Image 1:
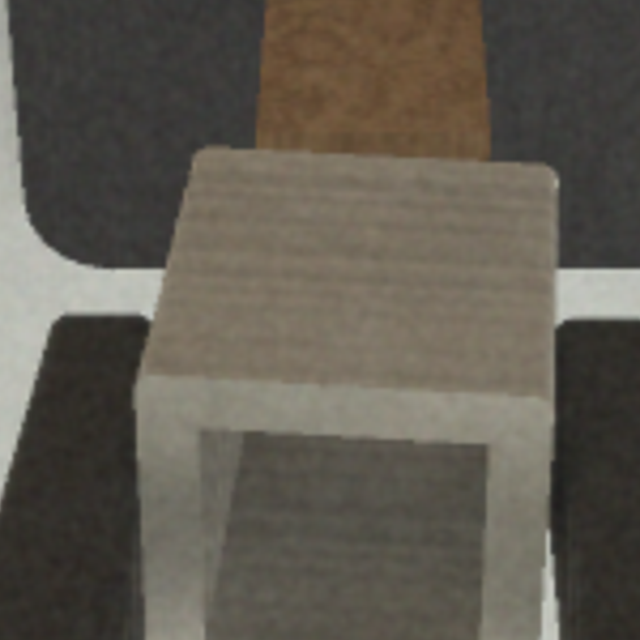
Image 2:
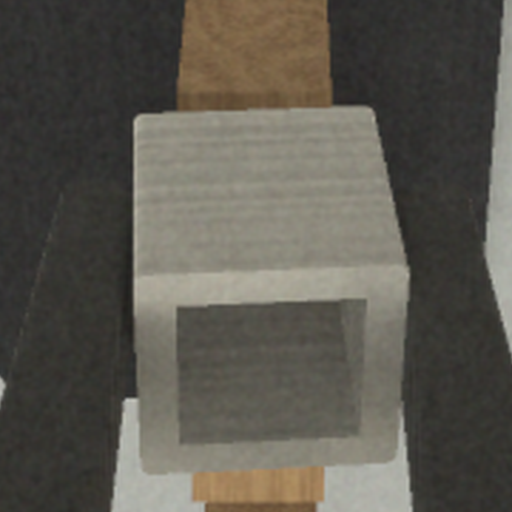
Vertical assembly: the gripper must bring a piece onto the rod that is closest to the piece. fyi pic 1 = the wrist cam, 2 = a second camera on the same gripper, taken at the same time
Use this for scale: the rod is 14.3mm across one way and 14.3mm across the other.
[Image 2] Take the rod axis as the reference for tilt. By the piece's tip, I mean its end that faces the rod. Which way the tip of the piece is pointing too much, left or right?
It points too much to the left.
